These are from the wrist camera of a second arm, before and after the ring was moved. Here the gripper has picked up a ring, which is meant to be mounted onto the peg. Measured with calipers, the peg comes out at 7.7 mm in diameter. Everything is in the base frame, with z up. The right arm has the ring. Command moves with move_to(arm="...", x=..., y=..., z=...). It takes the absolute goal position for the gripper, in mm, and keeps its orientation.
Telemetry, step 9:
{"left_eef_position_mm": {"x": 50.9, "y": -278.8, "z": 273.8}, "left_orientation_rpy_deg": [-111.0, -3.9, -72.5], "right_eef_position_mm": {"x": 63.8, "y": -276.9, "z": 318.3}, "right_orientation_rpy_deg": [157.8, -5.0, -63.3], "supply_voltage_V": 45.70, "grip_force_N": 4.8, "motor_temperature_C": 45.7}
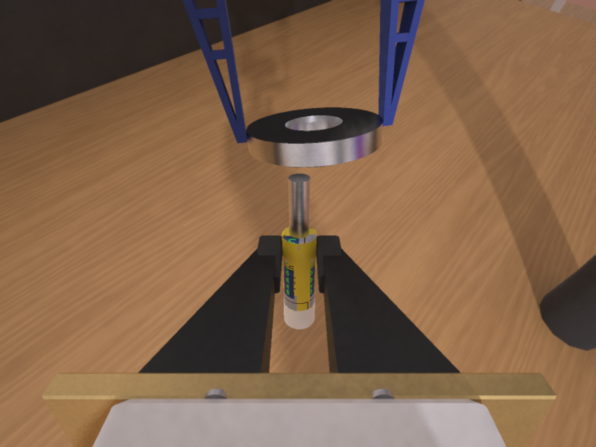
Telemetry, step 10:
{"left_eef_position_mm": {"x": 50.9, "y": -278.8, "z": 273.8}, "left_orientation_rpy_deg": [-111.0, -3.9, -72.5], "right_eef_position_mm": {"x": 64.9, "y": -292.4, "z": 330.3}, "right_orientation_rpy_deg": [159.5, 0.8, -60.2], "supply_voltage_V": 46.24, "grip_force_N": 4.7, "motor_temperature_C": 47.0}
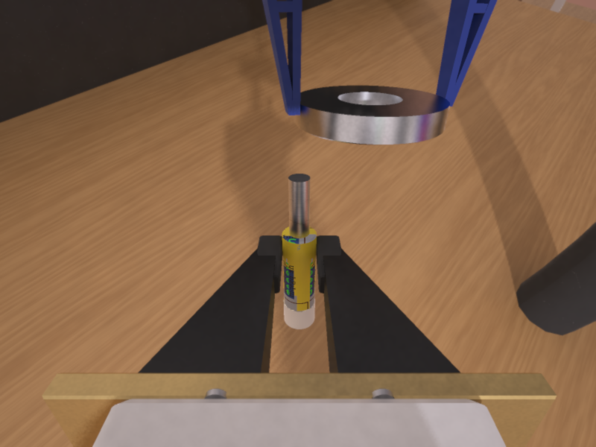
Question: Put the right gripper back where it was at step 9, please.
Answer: move_to(arm="right", x=63.8, y=-276.9, z=318.3)
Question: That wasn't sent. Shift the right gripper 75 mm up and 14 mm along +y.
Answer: move_to(arm="right", x=64.9, y=-278.4, z=405.3)
